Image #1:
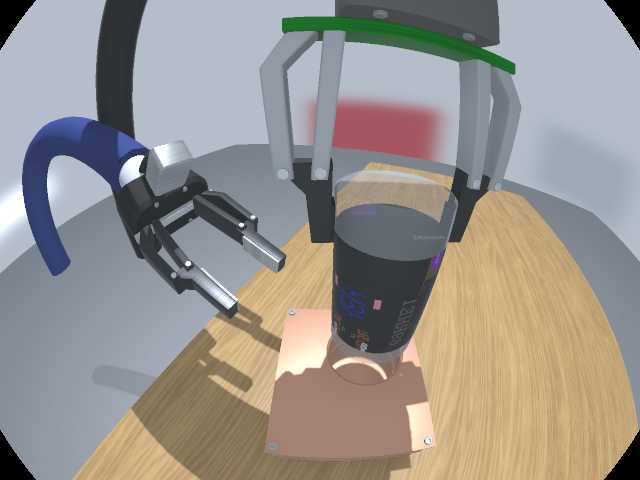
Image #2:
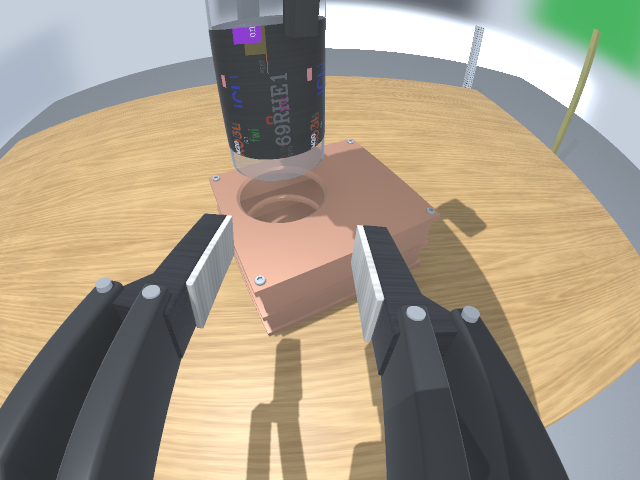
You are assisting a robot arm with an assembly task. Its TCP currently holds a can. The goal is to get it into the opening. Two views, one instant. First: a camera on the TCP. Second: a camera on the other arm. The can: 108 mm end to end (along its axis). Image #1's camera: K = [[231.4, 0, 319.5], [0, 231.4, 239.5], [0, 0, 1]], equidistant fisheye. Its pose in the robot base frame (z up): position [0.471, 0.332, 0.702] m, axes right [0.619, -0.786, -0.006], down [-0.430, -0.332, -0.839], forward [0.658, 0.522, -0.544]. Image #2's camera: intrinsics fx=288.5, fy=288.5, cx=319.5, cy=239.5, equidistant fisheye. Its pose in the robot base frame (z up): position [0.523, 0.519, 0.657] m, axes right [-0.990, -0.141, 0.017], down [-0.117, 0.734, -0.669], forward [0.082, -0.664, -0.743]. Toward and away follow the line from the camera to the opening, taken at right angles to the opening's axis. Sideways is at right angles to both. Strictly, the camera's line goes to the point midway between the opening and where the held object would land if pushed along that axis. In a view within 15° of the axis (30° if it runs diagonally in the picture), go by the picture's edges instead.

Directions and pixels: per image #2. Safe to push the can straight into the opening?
Yes. It's lined up and straight, so guide it straight in.
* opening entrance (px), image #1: (365, 350)
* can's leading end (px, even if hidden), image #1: (371, 330)
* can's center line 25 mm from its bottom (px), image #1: (376, 308)
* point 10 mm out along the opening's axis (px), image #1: (367, 344)
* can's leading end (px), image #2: (278, 155)
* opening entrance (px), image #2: (281, 191)
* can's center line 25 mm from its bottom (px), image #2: (274, 120)
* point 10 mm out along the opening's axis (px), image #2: (280, 179)
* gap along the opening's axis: 30 mm
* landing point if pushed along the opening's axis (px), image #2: (281, 191)
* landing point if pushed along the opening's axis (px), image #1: (365, 350)
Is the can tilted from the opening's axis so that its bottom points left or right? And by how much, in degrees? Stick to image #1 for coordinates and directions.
1 degree right
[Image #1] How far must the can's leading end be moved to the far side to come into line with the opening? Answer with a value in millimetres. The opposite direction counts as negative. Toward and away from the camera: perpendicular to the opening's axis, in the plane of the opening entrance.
0
